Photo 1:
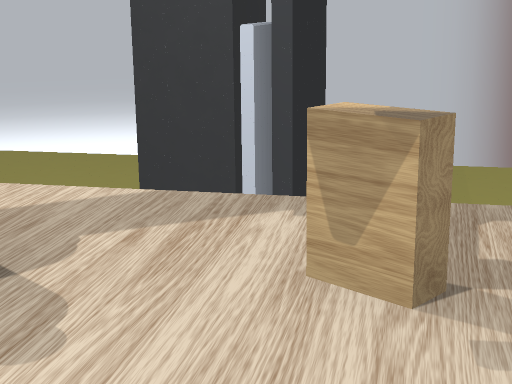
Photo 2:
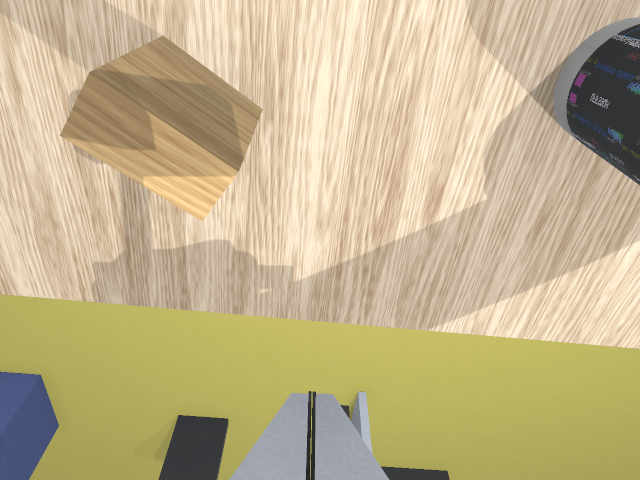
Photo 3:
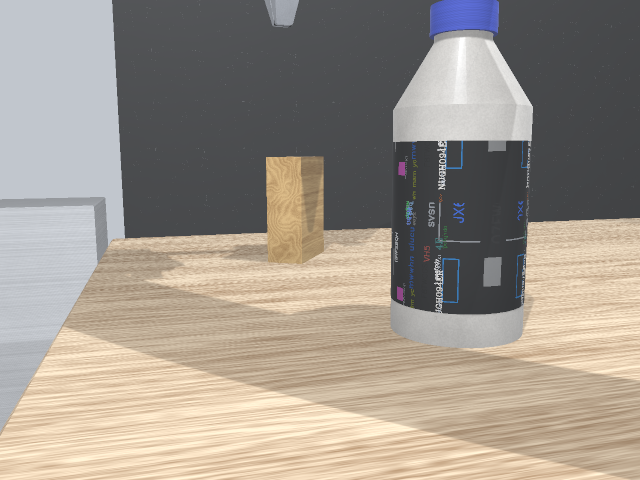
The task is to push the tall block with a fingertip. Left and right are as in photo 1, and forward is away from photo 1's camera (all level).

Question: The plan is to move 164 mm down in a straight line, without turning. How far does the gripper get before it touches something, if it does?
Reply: About 135 mm
